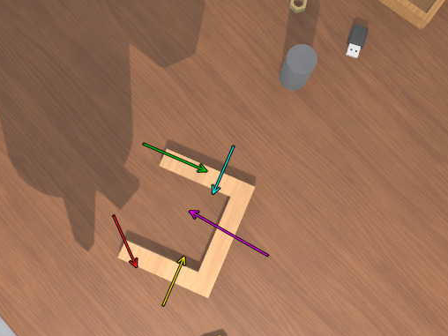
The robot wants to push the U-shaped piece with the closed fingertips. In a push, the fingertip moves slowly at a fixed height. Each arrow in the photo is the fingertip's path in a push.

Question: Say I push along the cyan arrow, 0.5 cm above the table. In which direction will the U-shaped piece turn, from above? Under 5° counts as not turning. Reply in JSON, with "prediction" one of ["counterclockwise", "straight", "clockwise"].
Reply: {"prediction": "straight"}
